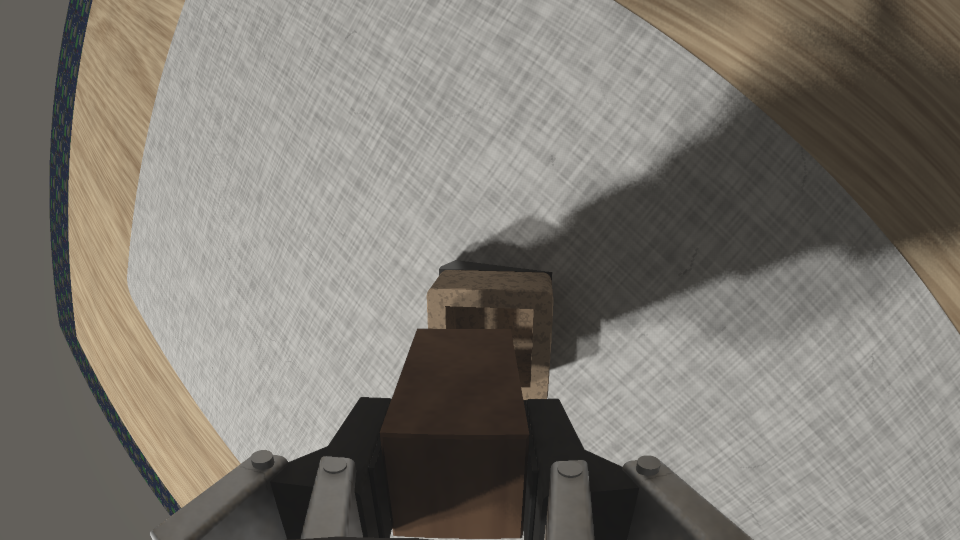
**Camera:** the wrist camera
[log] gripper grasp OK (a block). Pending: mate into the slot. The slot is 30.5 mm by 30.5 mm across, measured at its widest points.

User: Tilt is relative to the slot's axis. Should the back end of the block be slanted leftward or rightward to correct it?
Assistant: It should be slanted leftward.

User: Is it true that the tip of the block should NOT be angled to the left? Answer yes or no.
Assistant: yes

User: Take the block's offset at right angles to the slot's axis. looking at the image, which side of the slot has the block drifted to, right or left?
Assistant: left

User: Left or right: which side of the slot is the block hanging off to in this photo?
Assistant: left

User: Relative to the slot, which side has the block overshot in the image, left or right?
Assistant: Left

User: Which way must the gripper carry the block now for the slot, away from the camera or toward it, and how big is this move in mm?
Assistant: Toward the camera, 4 mm.

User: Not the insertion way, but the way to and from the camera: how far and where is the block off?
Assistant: 4 mm too far from the camera

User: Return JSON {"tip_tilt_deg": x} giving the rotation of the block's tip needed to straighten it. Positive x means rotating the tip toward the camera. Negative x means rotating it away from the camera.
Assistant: {"tip_tilt_deg": 3}

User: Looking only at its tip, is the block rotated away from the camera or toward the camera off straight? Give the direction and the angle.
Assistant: Away from the camera, 3°
